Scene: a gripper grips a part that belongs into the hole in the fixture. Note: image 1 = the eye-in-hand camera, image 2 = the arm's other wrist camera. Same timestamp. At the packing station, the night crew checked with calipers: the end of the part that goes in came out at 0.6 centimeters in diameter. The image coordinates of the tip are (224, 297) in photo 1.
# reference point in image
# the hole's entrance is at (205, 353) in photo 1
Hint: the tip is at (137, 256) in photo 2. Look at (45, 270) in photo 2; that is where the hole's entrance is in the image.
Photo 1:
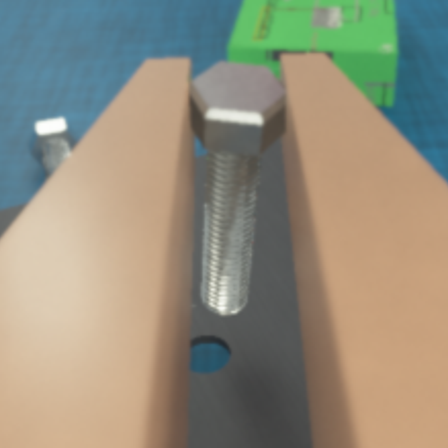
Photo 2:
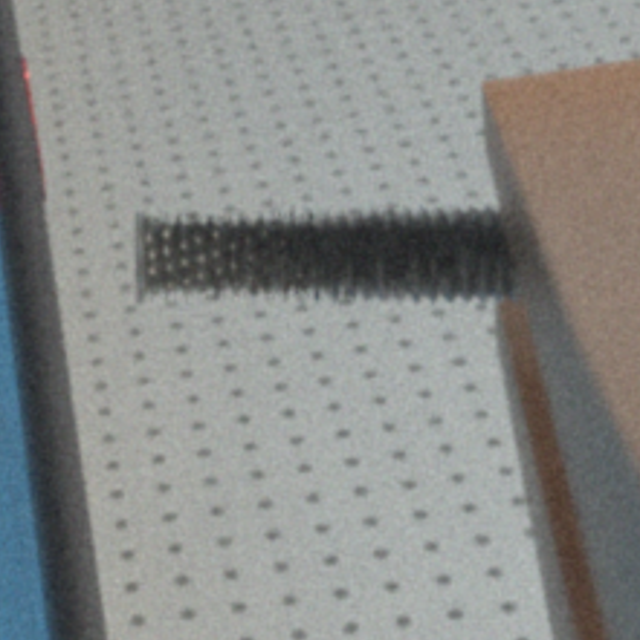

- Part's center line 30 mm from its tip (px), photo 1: (237, 107)
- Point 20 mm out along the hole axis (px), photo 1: (195, 230)
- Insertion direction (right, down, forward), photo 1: [0.02, 0.83, 0.56]
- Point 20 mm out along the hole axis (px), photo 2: (388, 221)
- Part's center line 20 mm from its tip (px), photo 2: (477, 254)
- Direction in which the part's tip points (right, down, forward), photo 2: [-0.99, 0.02, 0.13]
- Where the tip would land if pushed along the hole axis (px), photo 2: (46, 270)
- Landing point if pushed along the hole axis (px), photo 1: (226, 328)
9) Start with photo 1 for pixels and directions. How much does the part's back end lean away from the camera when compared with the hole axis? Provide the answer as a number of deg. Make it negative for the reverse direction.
-7.1
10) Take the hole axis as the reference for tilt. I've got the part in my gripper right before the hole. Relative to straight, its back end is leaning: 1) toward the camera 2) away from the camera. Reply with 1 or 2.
1
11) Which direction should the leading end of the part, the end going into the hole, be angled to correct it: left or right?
right
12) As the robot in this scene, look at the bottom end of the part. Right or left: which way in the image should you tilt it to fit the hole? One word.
right
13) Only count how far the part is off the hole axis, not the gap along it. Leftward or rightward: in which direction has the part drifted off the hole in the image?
Rightward
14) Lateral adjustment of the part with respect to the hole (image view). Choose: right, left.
Left
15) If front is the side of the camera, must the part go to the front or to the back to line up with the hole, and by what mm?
To the front, 4 mm.
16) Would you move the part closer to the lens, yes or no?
Yes
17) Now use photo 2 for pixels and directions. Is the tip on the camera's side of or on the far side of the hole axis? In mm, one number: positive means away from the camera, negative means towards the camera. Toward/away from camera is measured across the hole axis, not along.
5
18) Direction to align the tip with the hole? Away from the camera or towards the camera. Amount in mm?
Towards, 5 mm
